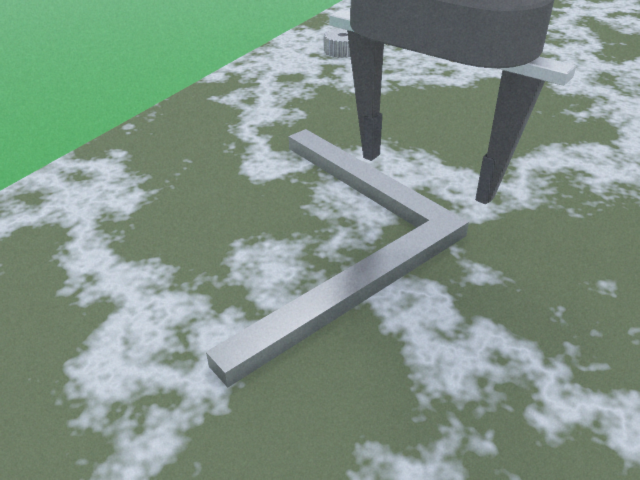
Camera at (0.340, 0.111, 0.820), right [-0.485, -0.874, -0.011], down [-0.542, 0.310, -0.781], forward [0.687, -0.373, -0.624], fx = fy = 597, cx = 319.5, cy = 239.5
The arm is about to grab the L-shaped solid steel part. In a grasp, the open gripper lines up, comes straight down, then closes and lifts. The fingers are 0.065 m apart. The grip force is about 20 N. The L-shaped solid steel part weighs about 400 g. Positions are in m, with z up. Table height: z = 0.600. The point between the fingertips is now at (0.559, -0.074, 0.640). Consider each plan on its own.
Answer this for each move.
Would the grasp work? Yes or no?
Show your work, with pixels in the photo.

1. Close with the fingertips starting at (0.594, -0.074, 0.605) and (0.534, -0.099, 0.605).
Open fingertips: (384, 197) and (478, 235)
Their height above the table: 0.005 m
Way in: a finger hits the L-shaped solid steel part at (387, 187).
Answer: No

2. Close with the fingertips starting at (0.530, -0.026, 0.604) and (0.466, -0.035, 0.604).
Open fingertips: (377, 284) and (469, 360)
Their height above the table: 0.004 m
Way in: a finger hits the L-shaped solid steel part at (364, 273).
Answer: No
